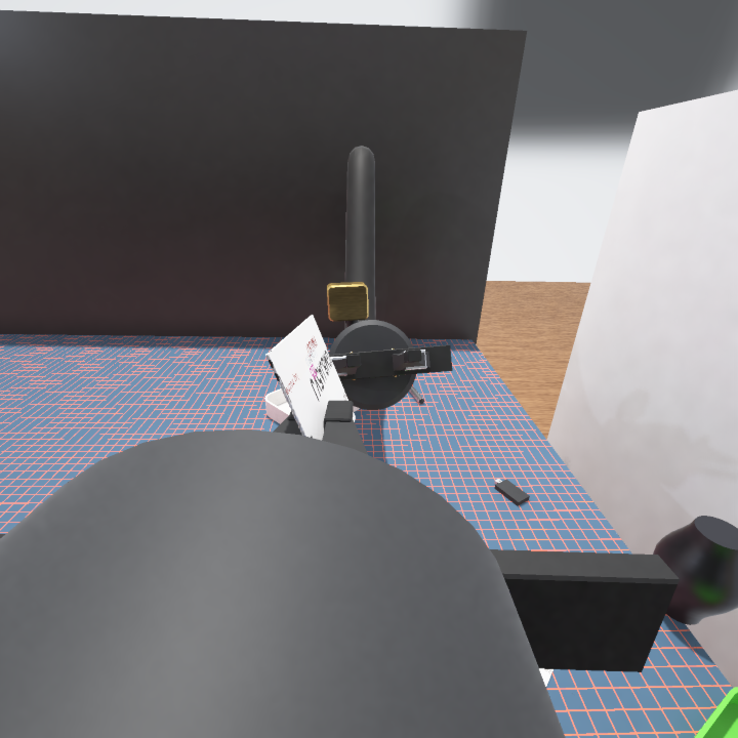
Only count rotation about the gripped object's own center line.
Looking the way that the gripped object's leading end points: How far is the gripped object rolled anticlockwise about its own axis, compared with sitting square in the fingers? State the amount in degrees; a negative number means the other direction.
23
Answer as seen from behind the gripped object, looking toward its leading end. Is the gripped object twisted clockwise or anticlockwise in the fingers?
anticlockwise
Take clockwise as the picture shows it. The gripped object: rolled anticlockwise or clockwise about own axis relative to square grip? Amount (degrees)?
anticlockwise, 23 degrees
